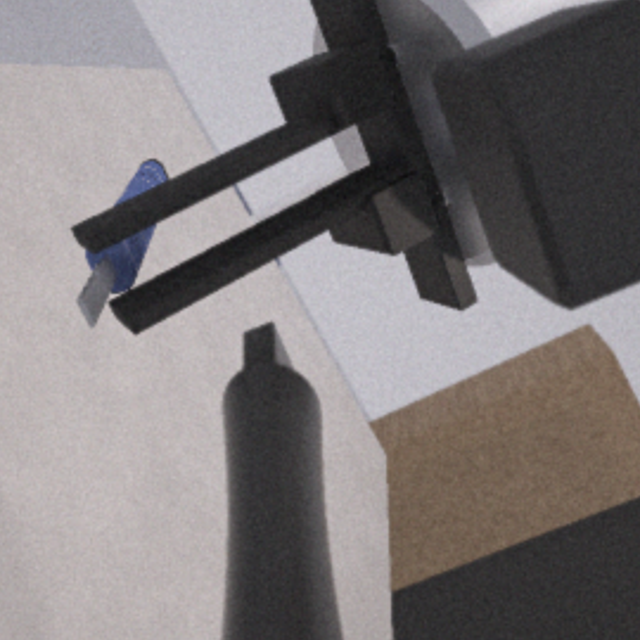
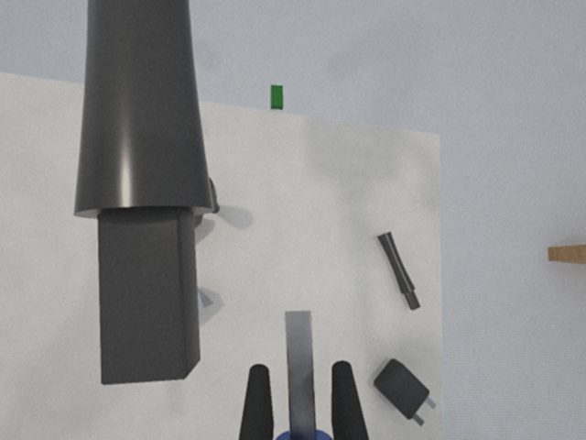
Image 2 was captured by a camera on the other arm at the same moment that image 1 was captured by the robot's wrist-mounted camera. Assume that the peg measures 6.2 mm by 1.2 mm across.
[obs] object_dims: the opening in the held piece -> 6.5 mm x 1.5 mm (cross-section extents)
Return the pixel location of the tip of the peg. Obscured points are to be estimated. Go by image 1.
(85, 312)

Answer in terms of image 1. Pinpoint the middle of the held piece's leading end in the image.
(269, 351)

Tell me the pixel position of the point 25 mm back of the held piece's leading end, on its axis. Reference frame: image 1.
(272, 423)

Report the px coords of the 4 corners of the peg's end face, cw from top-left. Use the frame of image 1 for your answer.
(75, 299), (81, 296), (96, 326), (90, 328)

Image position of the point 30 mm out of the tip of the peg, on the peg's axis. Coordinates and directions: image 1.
(47, 387)

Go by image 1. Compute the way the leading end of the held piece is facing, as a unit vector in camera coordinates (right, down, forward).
[-0.01, -0.33, 0.94]

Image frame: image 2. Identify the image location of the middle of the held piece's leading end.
(154, 372)

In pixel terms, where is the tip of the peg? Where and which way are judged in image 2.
(297, 311)

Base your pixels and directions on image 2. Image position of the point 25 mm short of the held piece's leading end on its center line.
(148, 190)

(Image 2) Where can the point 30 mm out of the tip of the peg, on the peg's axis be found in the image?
(292, 182)

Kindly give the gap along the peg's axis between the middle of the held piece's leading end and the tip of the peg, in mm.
0.4

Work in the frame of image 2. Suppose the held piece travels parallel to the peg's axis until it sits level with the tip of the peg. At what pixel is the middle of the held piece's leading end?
(154, 375)

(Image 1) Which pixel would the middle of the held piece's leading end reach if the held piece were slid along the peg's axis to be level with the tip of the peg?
(268, 350)

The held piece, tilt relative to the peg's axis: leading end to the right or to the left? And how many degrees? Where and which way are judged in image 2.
1 deg right

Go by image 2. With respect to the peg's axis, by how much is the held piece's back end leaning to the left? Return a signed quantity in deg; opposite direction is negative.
1

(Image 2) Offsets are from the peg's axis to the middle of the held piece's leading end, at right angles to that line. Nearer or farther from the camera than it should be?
nearer

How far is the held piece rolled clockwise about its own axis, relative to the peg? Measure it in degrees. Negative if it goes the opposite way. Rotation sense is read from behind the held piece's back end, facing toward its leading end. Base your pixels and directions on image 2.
0

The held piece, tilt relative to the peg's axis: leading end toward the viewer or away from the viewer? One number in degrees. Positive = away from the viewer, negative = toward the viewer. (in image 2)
-3

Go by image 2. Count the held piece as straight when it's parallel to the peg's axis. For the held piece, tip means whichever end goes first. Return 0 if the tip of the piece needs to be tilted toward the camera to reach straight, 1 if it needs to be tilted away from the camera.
1

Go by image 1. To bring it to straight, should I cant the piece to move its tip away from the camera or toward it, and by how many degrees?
Tip away from the camera, 3°

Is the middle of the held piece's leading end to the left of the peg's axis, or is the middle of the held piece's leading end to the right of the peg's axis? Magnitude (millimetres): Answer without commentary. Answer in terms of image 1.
34.0 mm right
